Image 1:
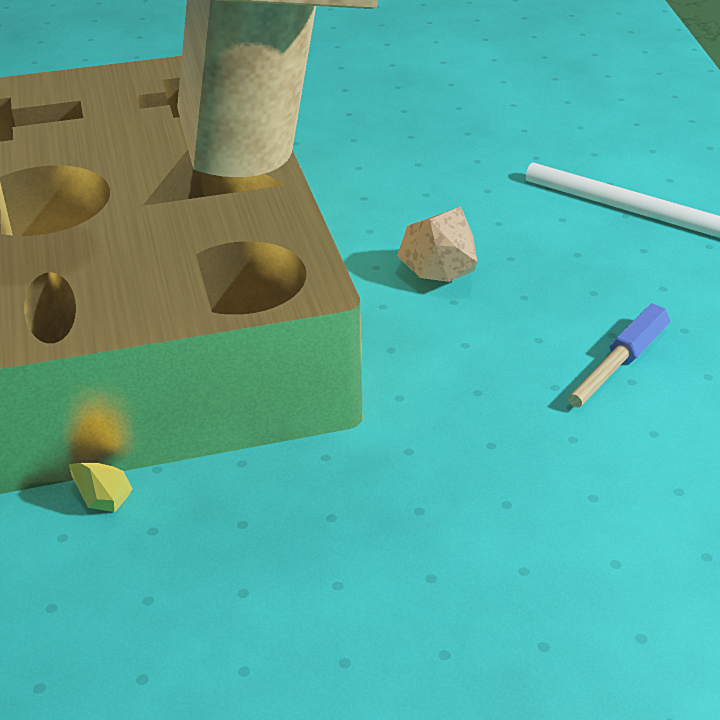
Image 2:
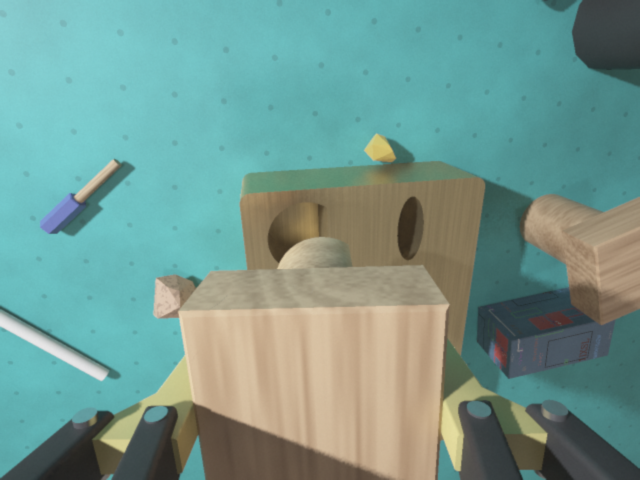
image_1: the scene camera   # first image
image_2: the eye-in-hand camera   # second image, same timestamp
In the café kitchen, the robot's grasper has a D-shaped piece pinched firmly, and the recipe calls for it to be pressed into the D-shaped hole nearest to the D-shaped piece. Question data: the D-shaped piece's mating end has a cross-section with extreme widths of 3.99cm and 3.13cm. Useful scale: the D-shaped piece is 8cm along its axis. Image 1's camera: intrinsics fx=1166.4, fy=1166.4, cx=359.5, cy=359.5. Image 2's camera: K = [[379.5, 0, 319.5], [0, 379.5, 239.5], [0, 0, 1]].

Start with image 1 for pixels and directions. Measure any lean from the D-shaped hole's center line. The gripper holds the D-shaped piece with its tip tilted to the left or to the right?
The tip is tilted to the left.

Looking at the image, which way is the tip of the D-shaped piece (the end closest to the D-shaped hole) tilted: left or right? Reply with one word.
left

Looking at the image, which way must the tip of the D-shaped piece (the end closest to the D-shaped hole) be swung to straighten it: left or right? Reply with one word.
right

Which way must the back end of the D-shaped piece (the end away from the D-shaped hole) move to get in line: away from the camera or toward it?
Away from the camera

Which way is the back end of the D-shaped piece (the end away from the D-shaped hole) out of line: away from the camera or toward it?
Toward it

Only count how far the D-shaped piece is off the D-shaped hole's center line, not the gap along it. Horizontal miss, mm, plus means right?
-1.1 mm

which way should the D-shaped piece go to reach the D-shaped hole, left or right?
right

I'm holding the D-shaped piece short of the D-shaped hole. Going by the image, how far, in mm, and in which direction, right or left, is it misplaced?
1.1 mm, left
